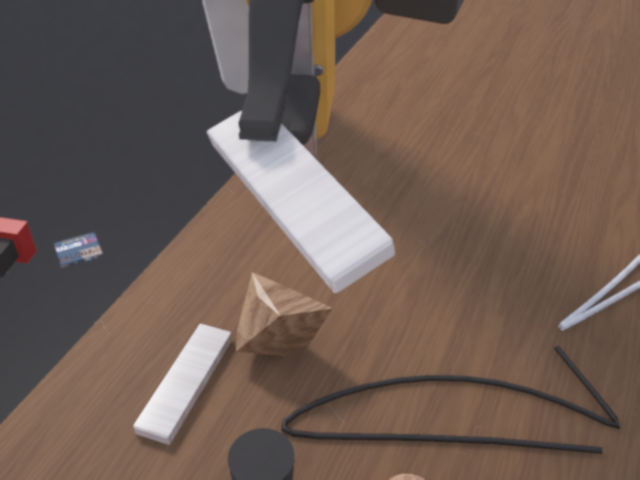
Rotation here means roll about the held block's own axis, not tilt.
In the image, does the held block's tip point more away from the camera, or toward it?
Toward
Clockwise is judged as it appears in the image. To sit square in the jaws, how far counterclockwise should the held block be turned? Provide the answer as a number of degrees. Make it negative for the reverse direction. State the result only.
-12.3
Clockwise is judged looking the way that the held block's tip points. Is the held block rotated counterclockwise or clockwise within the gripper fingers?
Clockwise
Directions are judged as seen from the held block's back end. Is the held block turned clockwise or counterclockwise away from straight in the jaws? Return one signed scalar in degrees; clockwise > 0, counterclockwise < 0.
12.3
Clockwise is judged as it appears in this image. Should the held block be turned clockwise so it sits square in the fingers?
Yes
